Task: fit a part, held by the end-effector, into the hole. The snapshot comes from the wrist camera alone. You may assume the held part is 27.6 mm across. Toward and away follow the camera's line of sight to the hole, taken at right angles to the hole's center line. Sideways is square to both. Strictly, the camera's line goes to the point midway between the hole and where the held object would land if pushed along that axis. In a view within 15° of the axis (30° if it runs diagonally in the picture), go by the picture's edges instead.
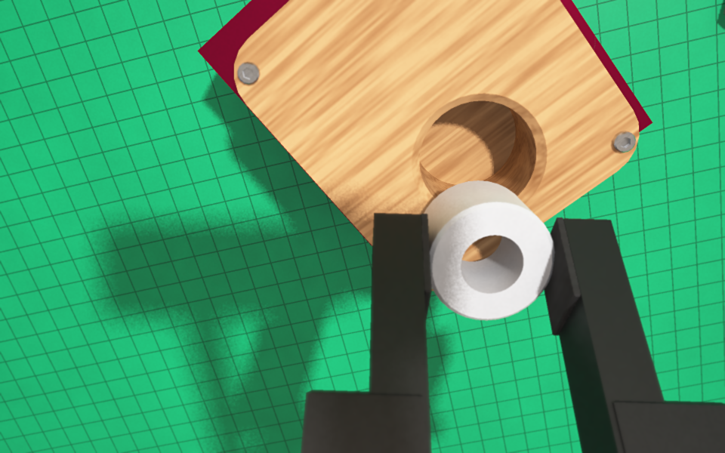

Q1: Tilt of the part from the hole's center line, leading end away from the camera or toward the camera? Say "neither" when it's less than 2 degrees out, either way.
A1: neither
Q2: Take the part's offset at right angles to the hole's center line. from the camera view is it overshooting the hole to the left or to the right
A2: to the left
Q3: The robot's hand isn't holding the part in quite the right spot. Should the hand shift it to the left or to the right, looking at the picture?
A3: It should shift it to the right.
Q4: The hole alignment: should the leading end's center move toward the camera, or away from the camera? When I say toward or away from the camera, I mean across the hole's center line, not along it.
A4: toward
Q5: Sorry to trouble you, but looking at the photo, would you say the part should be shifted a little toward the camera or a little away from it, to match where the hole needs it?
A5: toward
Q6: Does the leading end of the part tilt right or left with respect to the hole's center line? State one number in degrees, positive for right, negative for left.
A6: -4
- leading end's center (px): (474,235)
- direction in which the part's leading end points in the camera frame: [-0.04, -0.33, 0.94]
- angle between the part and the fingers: 32 degrees
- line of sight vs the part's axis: 24 degrees
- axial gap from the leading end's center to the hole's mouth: 2.8 mm
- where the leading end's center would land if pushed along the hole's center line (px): (472,231)
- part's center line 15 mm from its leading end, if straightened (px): (484,261)
